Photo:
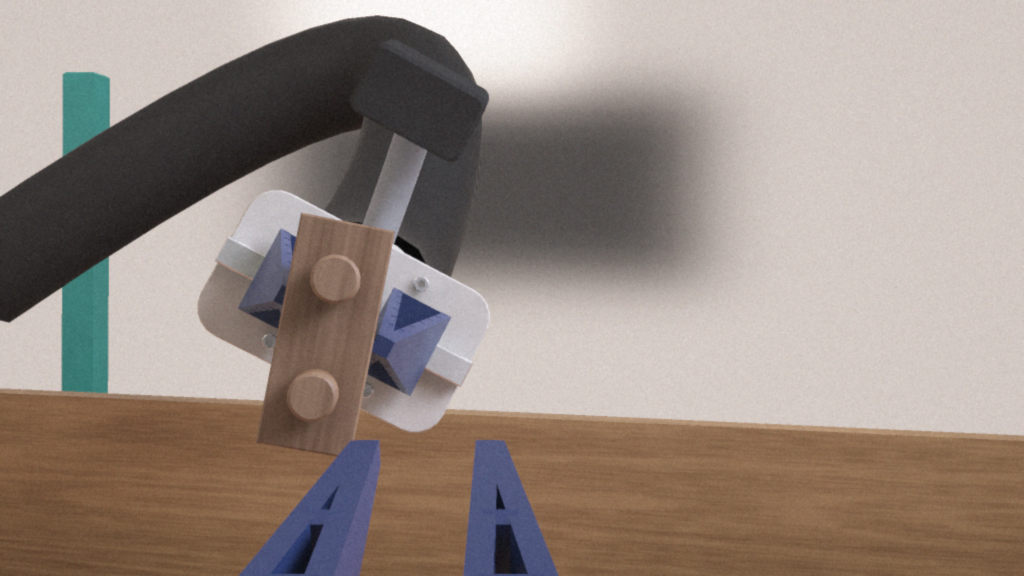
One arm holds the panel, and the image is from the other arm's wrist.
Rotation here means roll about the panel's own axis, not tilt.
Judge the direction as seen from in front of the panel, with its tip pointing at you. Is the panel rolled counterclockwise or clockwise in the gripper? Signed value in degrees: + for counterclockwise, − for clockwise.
17
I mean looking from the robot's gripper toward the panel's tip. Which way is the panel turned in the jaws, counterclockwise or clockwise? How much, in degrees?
Clockwise, 17°
